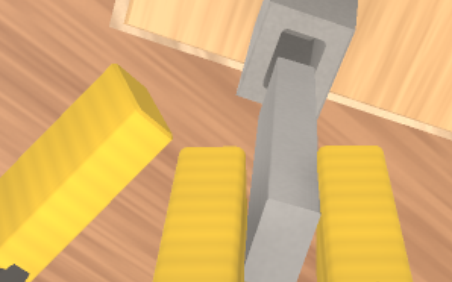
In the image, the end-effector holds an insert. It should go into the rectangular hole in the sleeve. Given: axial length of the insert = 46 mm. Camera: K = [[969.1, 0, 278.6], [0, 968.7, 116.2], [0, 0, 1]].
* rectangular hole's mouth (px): [293, 65]
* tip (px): [286, 93]
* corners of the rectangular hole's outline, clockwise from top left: [283, 27], [327, 42], [303, 101], [260, 86]
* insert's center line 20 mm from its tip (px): [284, 147]
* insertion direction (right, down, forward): [0.11, -0.56, 0.82]
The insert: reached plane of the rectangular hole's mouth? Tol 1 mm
no
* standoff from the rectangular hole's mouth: 8 mm
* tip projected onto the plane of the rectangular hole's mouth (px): [291, 64]
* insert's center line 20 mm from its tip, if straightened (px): [270, 176]
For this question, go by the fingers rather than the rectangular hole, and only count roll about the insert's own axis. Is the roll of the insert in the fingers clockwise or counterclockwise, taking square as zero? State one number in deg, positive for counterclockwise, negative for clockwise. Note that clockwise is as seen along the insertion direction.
-18
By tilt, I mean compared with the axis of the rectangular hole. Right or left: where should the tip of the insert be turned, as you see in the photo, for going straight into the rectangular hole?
right
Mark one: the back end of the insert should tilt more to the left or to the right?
left
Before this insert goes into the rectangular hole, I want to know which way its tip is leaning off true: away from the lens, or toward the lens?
Away from the lens
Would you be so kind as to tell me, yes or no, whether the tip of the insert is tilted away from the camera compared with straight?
Yes
